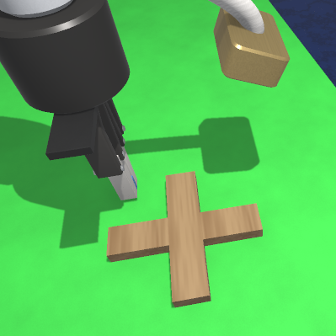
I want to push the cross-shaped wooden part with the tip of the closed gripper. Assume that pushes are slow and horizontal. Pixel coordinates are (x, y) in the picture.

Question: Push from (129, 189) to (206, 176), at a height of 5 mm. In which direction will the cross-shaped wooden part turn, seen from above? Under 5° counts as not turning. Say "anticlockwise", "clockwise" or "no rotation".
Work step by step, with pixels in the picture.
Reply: In the picture, it goes mostly right.
The center of mass is at (186, 231).
The push's line passes above the center of mass.
Pushing right, above the center of mass, turns it clockwise.
Answer: clockwise
